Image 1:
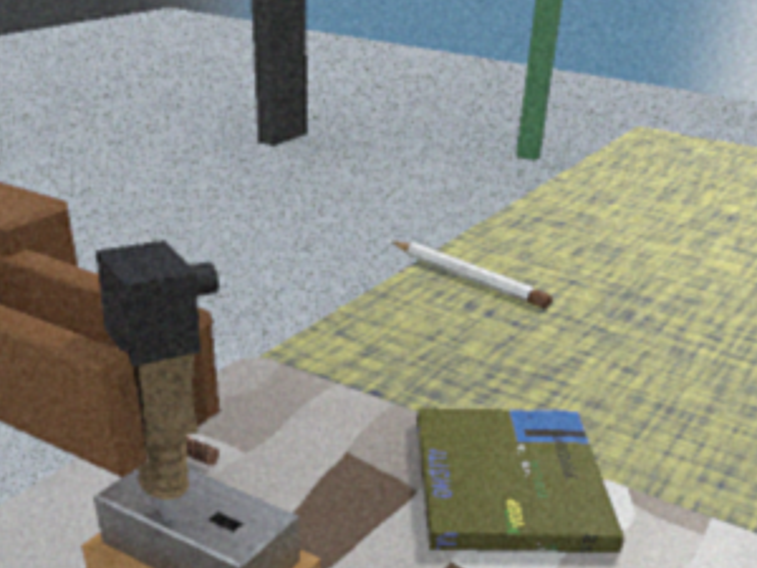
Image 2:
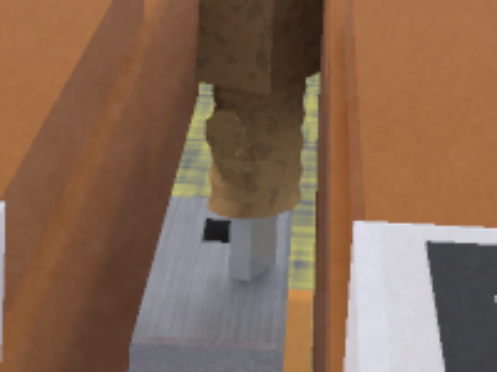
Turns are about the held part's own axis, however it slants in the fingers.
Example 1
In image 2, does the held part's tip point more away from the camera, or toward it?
away
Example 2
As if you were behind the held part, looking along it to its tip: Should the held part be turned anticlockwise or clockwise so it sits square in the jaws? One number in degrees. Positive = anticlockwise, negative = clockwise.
26
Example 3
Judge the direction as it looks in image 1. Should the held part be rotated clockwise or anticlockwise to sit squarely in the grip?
anticlockwise
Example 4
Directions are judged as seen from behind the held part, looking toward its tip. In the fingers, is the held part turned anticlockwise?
no
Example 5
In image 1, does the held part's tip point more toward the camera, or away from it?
away
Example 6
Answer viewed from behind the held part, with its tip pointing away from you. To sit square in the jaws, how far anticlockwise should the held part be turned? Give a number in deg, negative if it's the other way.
26
